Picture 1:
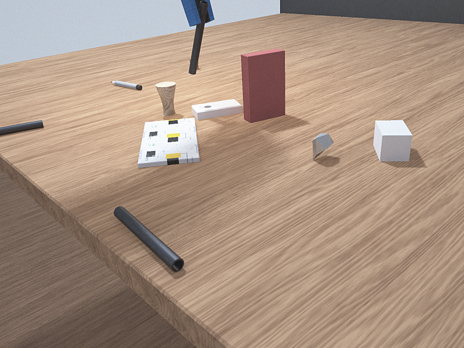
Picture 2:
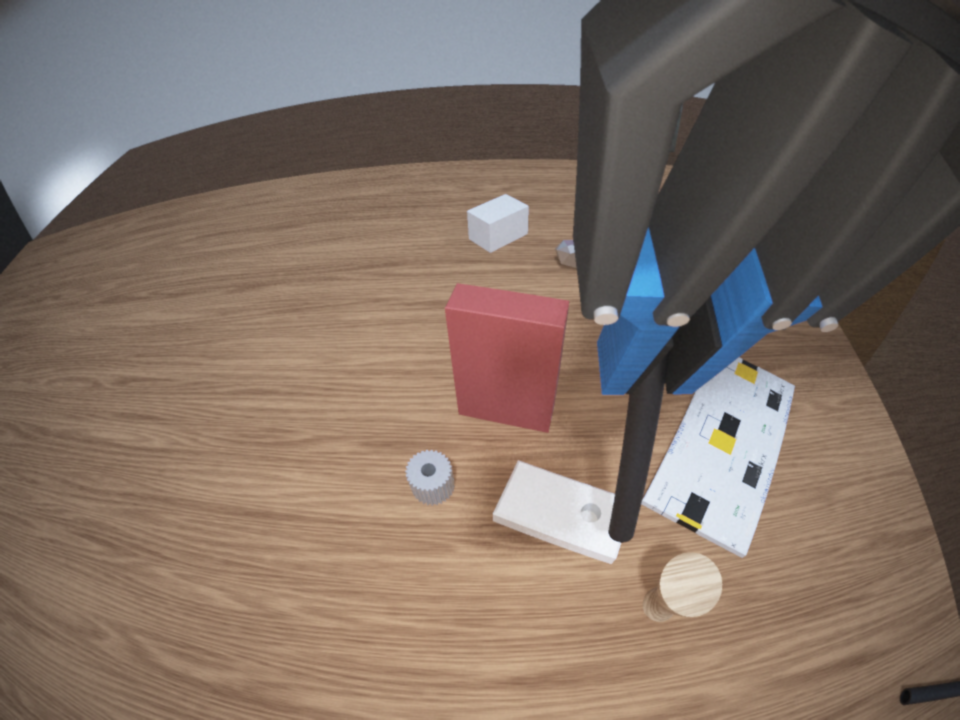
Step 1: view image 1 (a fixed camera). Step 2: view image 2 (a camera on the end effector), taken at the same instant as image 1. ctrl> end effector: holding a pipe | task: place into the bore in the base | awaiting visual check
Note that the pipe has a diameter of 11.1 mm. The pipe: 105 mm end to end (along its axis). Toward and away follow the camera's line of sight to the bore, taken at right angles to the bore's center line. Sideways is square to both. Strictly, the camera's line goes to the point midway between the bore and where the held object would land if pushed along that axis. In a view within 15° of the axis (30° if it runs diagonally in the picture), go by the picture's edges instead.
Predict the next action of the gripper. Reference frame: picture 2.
Swing the pipe's upper end 13.1° to the right and 16.4° nearer to the camera, pivoting on its lower end. Shift the pipe 17 mm to the left and 22 mm further from the camera. Then guide it straight in.
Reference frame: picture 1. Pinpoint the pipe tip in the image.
(192, 72)
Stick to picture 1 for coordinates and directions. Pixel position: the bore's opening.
(207, 106)
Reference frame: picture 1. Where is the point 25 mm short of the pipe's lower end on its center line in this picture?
(194, 57)
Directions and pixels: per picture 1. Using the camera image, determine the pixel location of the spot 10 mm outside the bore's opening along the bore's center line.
(207, 100)
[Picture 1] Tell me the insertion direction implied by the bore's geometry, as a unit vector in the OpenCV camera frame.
[0.06, 0.90, 0.44]
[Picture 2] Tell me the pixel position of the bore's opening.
(590, 512)
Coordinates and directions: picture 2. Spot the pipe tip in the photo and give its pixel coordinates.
(621, 532)
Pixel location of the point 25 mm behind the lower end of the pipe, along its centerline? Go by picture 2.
(629, 490)
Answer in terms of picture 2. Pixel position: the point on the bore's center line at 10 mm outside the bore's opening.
(594, 505)
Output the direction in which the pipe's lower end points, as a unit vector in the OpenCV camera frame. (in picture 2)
[0.07, 0.88, 0.47]
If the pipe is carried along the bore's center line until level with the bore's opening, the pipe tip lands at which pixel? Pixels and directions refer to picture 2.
(599, 562)
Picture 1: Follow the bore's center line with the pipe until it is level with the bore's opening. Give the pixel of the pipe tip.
(195, 103)
